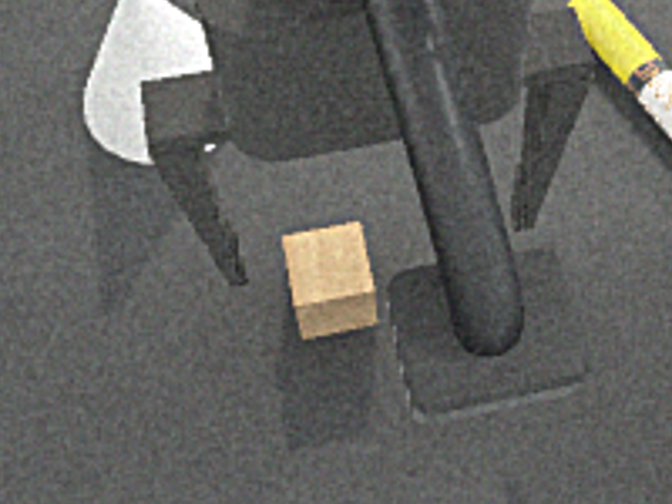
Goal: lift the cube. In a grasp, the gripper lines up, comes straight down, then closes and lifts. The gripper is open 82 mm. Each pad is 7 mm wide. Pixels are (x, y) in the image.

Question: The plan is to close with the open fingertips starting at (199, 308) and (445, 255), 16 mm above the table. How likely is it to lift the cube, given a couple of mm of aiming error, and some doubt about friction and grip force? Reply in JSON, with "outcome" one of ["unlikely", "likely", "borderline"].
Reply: {"outcome": "likely"}
